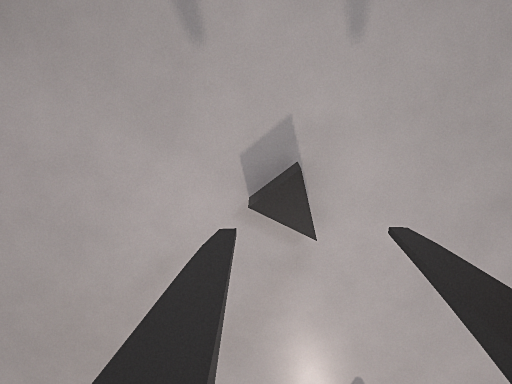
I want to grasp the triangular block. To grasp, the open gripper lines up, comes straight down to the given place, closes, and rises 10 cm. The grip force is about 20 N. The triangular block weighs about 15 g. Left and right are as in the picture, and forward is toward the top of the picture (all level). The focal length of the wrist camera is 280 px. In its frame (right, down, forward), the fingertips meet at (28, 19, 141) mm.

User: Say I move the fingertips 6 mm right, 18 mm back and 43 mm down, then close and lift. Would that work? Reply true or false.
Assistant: true

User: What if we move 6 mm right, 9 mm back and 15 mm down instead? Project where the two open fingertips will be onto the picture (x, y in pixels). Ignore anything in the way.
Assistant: (249, 232) and (384, 231)

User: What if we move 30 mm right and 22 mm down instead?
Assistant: (292, 213) and (425, 212)
